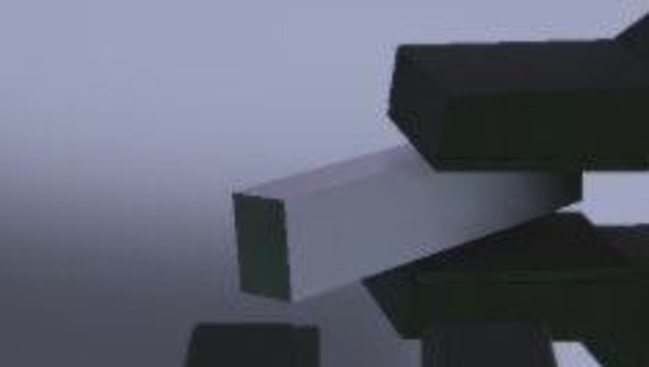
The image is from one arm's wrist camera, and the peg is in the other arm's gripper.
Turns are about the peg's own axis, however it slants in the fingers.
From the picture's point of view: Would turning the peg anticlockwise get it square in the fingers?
no
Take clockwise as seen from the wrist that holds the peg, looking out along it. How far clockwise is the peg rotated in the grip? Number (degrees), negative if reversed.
16
